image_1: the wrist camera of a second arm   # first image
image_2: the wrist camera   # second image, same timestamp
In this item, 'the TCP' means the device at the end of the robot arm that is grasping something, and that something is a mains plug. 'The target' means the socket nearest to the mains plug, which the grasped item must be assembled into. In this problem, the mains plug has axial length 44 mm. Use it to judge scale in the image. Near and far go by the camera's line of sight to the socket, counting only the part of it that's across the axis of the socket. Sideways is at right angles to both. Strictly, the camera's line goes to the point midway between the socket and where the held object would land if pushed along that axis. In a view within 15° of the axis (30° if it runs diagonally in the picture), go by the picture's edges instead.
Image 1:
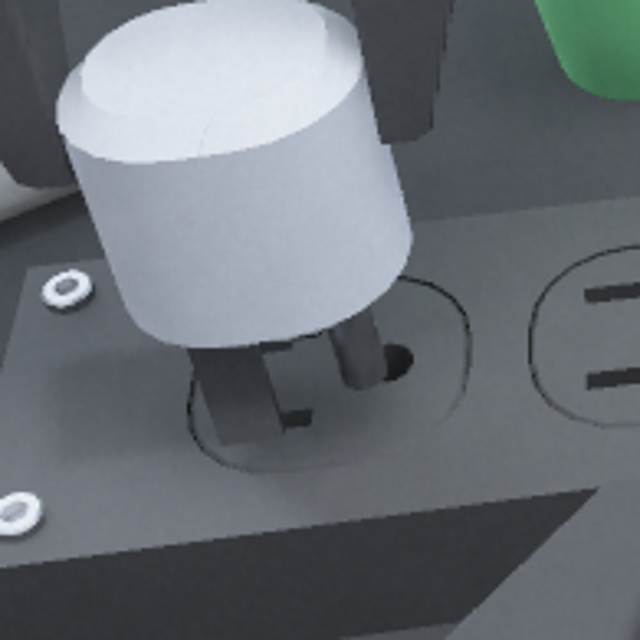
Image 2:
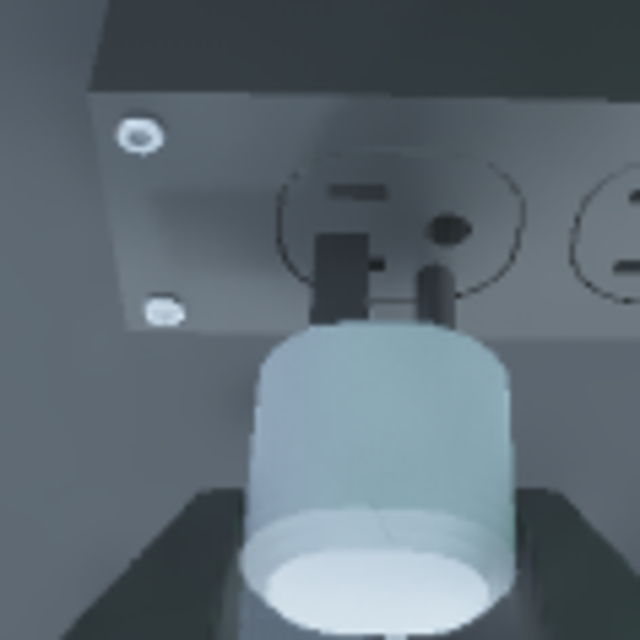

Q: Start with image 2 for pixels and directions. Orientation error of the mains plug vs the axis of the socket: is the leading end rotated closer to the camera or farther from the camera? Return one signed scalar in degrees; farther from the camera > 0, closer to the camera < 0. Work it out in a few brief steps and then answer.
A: Leading end at x=386, y=273
30 mm back along its center line: x=380, y=478
If it were straight, that would be at x=387, y=485
The difference has a component of 6.9 px closer to the camera
At about 4.87 px/mm, that's 6.9 / 4.87 = 1.4 mm
Its back end leans asin(1.4 / 30) = 3° that way, so its leading end points farther from the camera
Answer: 3
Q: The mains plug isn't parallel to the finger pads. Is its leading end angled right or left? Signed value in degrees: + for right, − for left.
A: 1
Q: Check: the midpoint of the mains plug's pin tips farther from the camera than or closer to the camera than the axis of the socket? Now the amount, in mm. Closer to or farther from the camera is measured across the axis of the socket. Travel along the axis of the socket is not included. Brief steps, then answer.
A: Image 2: leading end at x=386, y=273, socket at x=399, y=229
Image 1: leading end at x=309, y=386, socket at x=331, y=370
Let g be the gap along the axis, d the offset away from image 2's camera, and s the offset to the right in image 2
s ≈ -1.6 mm
In image 2 it looks 5.3 mm out along the axis: 0.74 g + 0.67 d = 5.3
In image 1 it looks -0.9 mm out along the axis: 0.7 g - 0.7 d - 0.16 s = -0.9
Solving: g = 3.0 mm, d = 4.6 mm
Answer: 4.6 mm farther
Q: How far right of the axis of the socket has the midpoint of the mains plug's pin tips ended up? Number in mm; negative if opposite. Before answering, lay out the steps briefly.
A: Leading end at x=386, y=273, socket at x=399, y=229
Gap along the axis ≈ 3.0 mm
Pushed straight in, it lands at x=386, y=255
Its miss has a component of 13.3 px left
Scale that way ≈ 8.24 px/mm
Offset = 13.3 / 8.24 = 1.6 mm
Answer: -1.6
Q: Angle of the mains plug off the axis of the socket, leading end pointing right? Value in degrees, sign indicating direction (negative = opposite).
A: 1
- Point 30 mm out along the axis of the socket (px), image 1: x=273, y=167
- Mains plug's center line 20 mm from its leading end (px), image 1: x=265, y=246
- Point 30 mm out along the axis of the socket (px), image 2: x=401, y=438
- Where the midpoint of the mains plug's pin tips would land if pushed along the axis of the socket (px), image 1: x=314, y=404
